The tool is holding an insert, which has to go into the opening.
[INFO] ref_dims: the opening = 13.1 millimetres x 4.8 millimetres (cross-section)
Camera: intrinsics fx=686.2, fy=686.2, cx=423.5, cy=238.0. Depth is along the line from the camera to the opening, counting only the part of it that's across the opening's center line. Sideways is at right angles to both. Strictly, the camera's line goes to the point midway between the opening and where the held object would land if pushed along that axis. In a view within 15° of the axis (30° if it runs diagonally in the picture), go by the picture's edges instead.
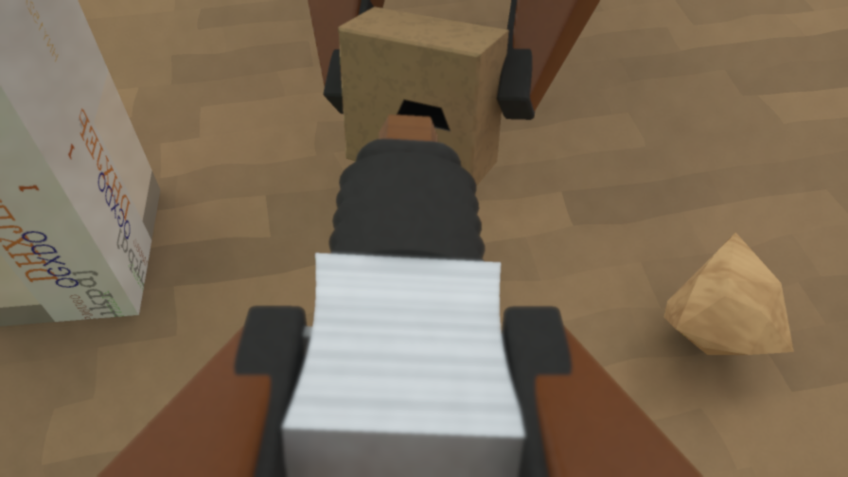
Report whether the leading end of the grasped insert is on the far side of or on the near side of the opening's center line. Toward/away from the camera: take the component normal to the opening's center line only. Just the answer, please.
near side

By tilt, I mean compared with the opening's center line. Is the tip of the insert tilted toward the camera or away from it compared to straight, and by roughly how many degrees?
Away from the camera, 19°

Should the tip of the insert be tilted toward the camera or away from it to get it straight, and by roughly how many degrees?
Toward the camera, 19°

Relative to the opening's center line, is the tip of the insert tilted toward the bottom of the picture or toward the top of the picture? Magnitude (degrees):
20° up

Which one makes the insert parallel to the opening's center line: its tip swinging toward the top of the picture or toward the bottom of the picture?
down
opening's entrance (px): (422, 114)
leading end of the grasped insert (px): (409, 124)
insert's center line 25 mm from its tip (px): (408, 193)
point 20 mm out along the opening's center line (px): (376, 154)
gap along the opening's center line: 12.7 mm
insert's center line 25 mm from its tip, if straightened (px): (341, 183)
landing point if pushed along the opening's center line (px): (436, 99)
